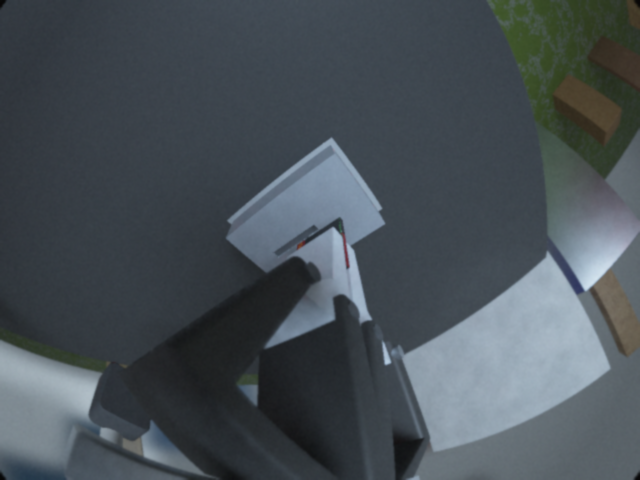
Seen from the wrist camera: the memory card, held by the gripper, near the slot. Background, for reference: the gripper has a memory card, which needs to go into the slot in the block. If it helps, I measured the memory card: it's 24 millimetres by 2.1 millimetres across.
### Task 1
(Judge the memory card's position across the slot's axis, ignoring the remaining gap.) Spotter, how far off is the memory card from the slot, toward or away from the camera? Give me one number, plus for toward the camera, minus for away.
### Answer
+7.9 mm
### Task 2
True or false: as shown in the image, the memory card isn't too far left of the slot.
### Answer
True
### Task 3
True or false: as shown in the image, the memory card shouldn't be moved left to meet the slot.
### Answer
False
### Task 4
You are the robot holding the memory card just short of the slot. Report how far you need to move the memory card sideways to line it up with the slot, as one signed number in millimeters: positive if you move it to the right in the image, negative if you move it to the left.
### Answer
-11.3 mm
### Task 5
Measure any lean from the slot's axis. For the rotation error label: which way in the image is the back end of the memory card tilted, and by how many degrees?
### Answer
Left, 4°
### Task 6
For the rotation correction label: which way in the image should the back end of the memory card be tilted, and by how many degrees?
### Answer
Right, 4°
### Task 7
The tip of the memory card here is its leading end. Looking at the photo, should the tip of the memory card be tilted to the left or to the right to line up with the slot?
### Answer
To the left.
